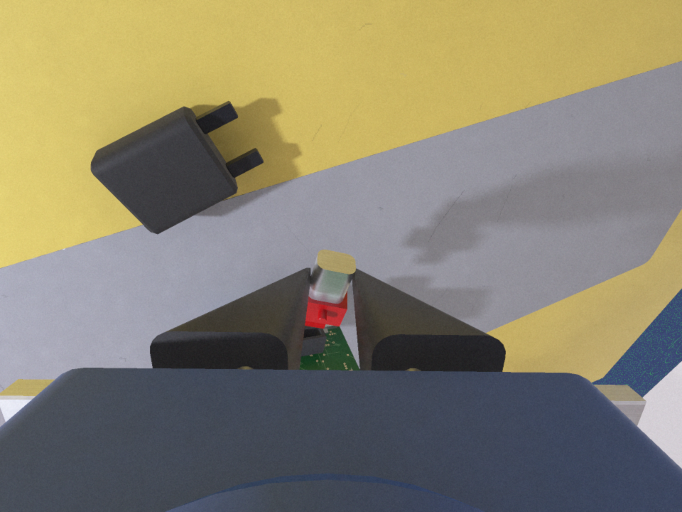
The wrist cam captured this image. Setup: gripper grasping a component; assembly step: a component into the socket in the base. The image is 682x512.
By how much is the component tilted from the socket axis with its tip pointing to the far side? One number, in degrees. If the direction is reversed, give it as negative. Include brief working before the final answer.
If it were straight, the component would be seen about 44° from end-on
It's seen about 37° from end-on
Its tail end leans 44 - 37 = 7° to the near side, so its tip points to the far side
So: +7
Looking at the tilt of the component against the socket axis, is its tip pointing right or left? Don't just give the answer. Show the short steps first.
Tip at x=314, y=323
30 mm back along its center line: x=328, y=284
If it were straight, that would be at x=323, y=277
The difference has a component of 6.2 px right
At about 2.23 px/mm, that's 6.2 / 2.23 = 2.8 mm
Its tail end leans asin(2.8 / 30) = 5° that way, so its tip points left
So: Left
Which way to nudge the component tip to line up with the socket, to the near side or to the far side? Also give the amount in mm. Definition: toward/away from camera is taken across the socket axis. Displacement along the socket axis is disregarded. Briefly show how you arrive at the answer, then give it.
Tip at x=314, y=323, socket at x=309, y=332
Gap along the axis ≈ 11.5 mm
Pushed straight in, it lands at x=311, y=338
Its miss has a component of 6.5 px to the near side
Scale that way ≈ 1.46 px/mm
Offset = 6.5 / 1.46 = 4.5 mm
So: Far side, 4.5 mm
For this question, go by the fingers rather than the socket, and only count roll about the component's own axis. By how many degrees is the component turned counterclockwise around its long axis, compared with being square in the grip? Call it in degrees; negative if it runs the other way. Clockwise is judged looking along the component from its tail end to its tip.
-1
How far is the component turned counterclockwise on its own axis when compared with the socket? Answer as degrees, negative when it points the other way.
-19
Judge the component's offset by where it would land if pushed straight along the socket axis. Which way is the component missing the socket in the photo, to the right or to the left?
It's missing it to the right.
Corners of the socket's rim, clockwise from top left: x=298, y=329, x=318, y=326, x=321, y=334, x=301, y=337
